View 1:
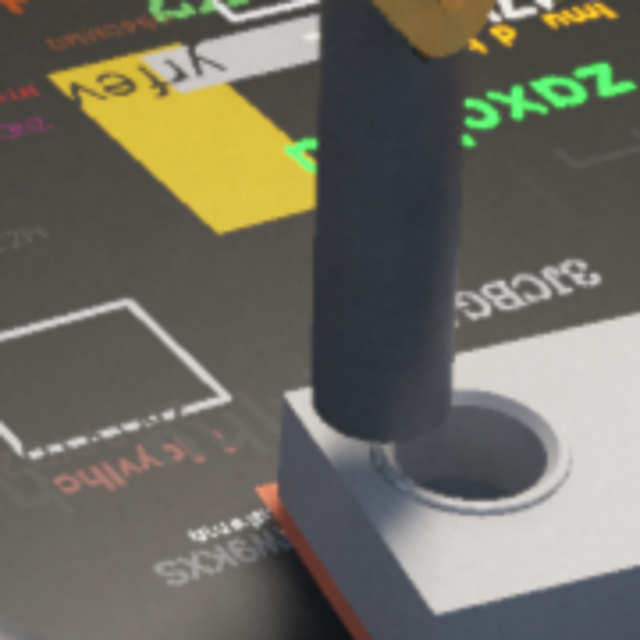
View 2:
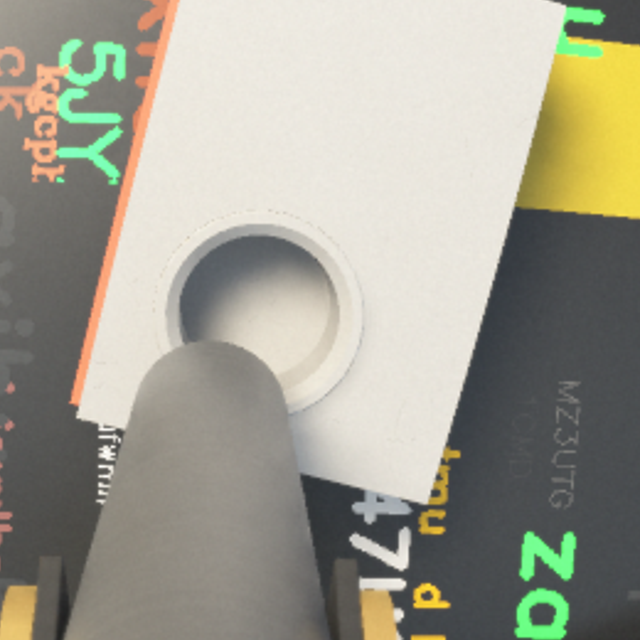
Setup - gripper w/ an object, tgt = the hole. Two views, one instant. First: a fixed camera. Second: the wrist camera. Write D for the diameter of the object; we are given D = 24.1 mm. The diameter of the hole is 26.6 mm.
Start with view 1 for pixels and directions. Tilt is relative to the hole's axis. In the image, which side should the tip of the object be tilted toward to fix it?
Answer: Left

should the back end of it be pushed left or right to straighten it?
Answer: right

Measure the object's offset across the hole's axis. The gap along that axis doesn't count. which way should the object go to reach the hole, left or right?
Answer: right

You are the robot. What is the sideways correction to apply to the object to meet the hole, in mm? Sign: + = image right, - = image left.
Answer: +15.9 mm

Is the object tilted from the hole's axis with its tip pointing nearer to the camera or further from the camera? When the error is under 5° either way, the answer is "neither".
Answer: neither

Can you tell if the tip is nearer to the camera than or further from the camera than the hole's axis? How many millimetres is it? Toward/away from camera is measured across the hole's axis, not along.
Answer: 3.8 mm nearer

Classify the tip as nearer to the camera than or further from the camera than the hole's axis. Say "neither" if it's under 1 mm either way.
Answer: Nearer
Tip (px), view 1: x=381, y=398
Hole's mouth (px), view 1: x=470, y=444
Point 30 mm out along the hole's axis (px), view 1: x=485, y=305
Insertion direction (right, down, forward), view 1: [0.01, 0.83, 0.56]
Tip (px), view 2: x=210, y=416
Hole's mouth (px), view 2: x=259, y=317
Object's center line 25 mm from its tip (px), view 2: x=207, y=460
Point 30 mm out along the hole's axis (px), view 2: x=268, y=344
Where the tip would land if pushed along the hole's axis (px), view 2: x=209, y=402
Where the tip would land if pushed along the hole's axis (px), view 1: x=376, y=448

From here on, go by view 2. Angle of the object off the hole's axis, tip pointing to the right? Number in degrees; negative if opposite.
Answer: +1
